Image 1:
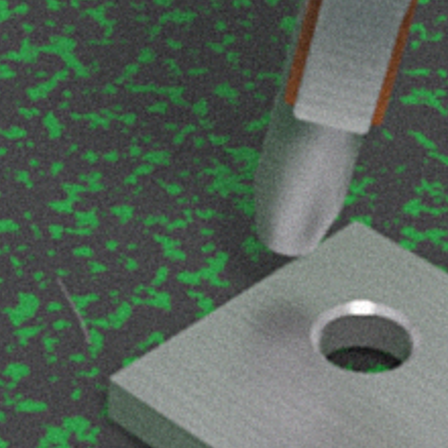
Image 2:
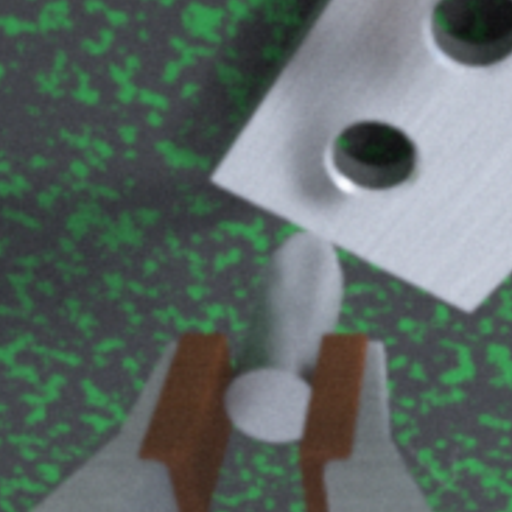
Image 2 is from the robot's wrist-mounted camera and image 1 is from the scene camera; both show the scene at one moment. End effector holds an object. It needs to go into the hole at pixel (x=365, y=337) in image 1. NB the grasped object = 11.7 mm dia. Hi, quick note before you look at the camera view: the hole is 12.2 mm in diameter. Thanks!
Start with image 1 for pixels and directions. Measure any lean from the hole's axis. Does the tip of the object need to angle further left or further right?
Further right
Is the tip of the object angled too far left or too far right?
Too far left
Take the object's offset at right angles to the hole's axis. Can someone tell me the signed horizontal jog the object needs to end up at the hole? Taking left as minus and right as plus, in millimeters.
+10.9 mm
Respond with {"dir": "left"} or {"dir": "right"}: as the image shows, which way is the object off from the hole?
{"dir": "left"}
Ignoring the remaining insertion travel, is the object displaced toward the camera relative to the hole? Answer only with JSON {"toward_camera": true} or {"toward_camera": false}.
{"toward_camera": false}
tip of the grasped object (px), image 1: (286, 234)
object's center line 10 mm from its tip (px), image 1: (303, 175)
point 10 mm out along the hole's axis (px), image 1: (370, 276)
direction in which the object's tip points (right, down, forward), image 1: [-0.18, 0.76, 0.63]
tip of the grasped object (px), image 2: (308, 255)
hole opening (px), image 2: (373, 160)
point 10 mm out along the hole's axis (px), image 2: (367, 205)
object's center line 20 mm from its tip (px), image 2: (289, 336)
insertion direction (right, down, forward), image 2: [0.01, -0.75, 0.66]
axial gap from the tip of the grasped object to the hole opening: 7.4 mm
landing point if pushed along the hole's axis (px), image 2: (314, 222)
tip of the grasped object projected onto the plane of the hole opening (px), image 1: (284, 279)
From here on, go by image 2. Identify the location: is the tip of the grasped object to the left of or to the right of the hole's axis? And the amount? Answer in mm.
7.2 mm left
